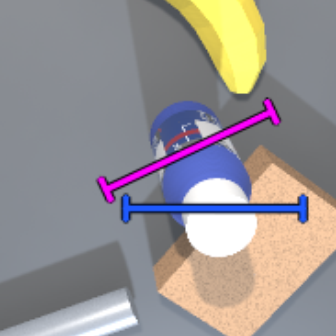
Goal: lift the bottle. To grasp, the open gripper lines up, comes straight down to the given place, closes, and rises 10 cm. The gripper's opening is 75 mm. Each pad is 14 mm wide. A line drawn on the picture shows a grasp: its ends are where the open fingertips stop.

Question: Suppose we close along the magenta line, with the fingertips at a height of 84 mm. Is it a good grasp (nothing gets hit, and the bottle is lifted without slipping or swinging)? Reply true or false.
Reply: false
